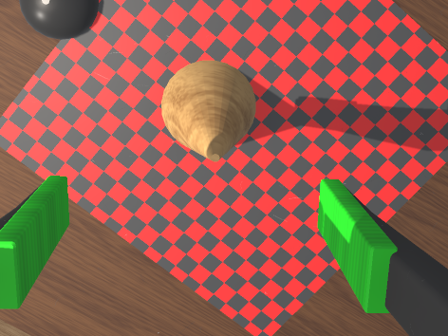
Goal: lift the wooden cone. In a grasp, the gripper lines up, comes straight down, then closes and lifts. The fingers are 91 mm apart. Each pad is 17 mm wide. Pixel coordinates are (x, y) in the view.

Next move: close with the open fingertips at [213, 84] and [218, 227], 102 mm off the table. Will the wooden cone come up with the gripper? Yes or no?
Yes
